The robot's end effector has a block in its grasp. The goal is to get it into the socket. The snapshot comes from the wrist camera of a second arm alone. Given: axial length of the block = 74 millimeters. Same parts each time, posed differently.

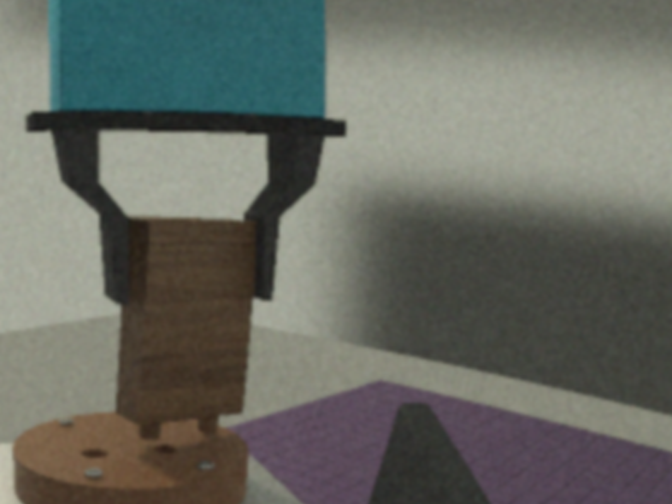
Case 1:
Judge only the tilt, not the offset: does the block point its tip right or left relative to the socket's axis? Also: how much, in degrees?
3° left

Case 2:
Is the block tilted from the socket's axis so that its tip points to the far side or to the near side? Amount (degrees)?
0°

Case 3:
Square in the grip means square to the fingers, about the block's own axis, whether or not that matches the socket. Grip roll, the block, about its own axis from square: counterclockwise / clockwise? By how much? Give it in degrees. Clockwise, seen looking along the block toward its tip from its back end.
18° counterclockwise

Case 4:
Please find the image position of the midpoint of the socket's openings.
(130, 450)

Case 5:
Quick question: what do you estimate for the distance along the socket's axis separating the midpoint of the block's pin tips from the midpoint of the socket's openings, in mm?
2

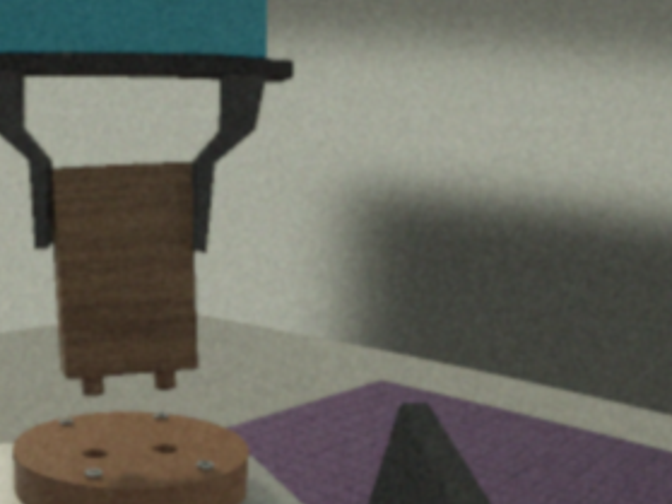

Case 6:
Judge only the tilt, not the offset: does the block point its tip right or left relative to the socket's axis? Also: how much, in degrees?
3° right

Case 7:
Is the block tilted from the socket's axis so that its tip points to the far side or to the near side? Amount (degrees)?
1° to the near side

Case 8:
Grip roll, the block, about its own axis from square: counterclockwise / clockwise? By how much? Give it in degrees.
11° counterclockwise

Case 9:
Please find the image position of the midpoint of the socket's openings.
(130, 450)

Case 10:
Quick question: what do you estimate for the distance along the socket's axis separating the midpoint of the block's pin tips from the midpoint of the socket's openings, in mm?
20

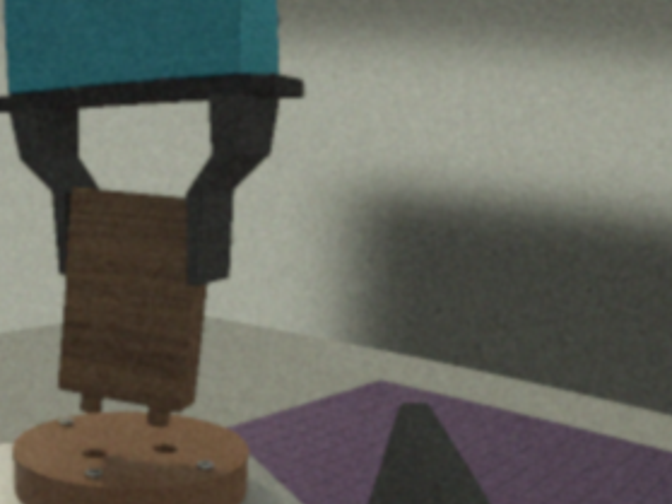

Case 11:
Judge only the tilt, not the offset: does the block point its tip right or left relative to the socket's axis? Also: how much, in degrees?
5° left

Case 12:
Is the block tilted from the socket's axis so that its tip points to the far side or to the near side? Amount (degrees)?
1° to the near side

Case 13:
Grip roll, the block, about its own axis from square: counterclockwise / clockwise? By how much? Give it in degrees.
13° counterclockwise

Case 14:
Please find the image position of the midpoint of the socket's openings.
(130, 450)

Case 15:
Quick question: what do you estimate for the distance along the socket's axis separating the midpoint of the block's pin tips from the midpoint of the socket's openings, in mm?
11

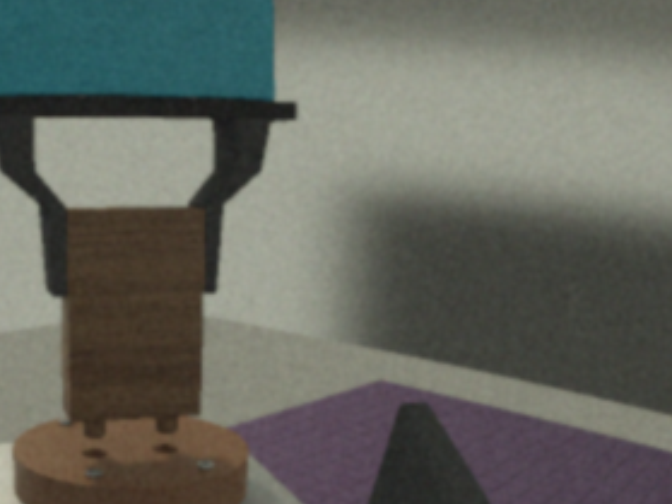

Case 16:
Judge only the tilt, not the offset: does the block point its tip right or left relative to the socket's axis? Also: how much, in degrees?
0°

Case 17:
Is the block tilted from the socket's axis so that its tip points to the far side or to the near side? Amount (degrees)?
0°

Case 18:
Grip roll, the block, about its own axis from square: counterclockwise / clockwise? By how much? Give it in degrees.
0°

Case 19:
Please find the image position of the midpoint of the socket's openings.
(130, 450)

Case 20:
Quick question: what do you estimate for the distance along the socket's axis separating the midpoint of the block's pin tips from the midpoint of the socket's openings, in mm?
6
